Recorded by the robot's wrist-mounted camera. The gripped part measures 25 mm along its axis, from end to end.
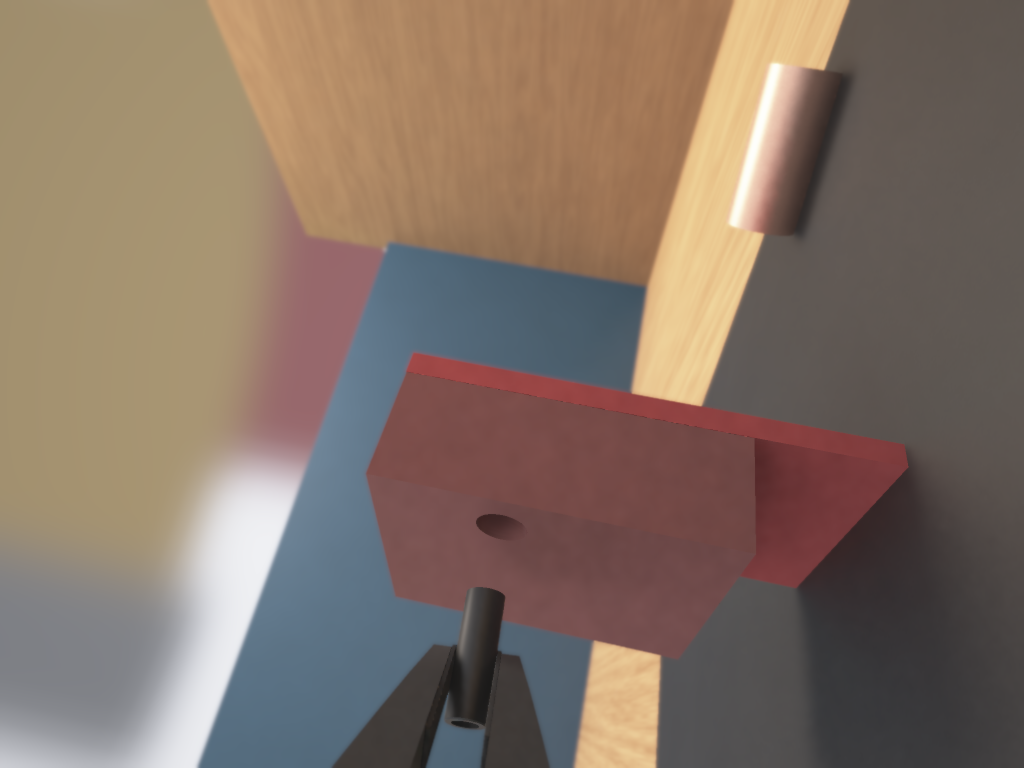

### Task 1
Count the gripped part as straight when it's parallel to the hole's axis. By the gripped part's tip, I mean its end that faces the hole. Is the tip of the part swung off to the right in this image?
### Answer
No.
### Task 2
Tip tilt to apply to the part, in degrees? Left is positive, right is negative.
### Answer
-4.3°
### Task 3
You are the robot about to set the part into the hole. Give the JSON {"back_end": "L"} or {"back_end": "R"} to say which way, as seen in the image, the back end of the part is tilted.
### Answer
{"back_end": "R"}
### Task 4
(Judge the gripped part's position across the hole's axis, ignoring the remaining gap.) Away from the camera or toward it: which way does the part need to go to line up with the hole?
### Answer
toward
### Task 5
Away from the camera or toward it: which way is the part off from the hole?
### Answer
away
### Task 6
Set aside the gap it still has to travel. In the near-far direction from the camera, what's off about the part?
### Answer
It's too far from the camera.
